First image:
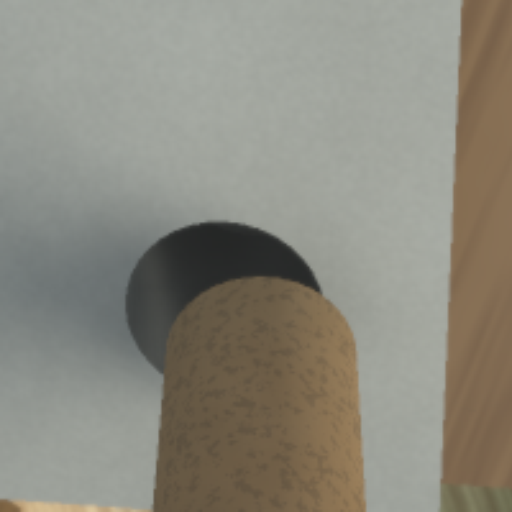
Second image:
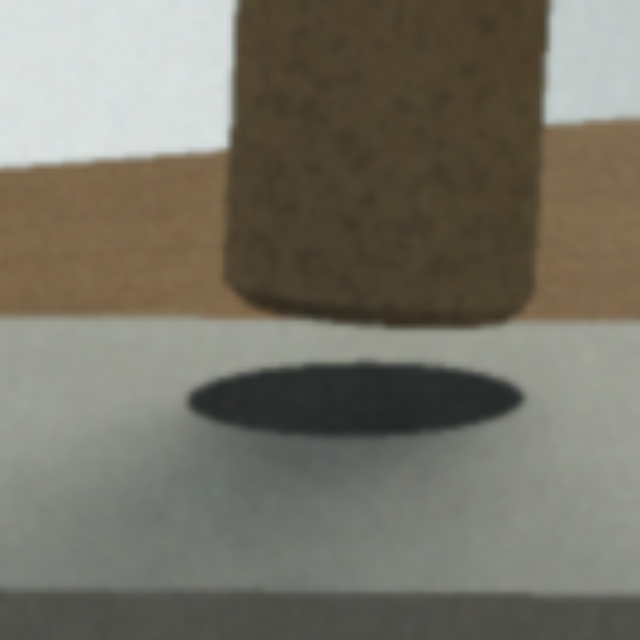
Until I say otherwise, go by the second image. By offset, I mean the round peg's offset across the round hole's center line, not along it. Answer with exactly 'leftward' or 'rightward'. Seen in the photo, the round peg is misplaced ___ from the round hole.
rightward
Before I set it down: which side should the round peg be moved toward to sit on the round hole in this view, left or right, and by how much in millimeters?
Left, 1.2 millimeters
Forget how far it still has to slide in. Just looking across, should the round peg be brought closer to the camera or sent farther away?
closer
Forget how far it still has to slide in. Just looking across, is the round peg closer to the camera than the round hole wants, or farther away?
farther away
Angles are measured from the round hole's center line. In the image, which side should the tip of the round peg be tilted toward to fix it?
Right
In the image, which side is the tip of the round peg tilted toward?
Left
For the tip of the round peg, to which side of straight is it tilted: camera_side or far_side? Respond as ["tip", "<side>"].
["tip", "camera_side"]
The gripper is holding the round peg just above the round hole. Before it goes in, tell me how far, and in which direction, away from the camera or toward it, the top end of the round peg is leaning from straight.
4 degrees, away from the camera
